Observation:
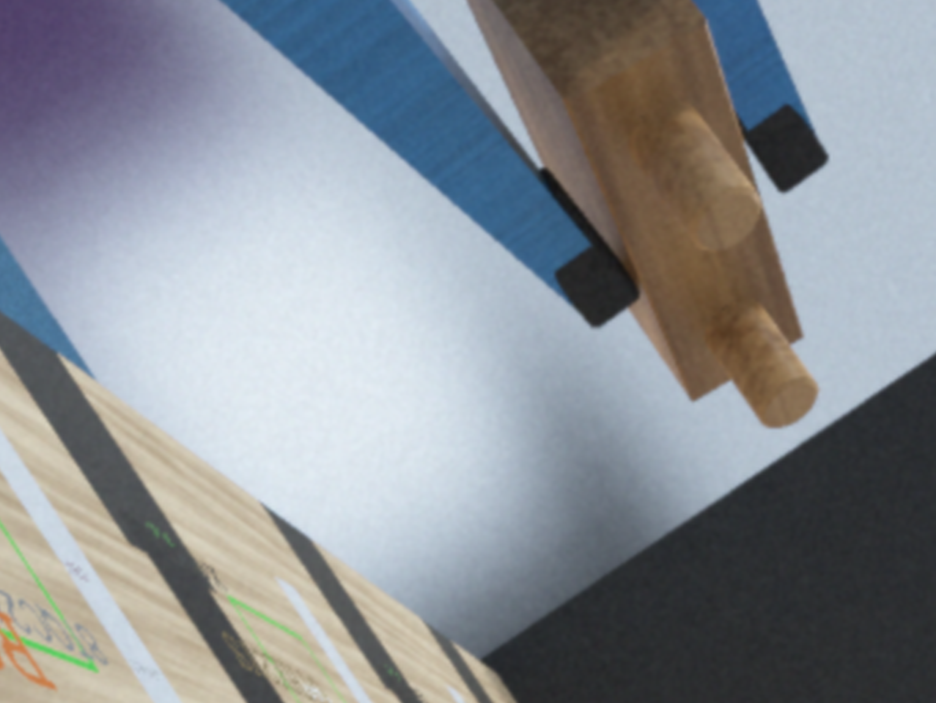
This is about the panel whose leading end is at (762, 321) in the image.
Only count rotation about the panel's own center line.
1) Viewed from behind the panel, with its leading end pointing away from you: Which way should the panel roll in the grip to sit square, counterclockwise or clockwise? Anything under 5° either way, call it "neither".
Clockwise
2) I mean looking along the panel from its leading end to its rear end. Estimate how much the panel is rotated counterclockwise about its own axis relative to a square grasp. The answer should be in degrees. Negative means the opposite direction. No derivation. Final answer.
-11
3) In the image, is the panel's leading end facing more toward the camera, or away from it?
Toward
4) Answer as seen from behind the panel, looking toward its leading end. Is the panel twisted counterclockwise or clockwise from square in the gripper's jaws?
Counterclockwise
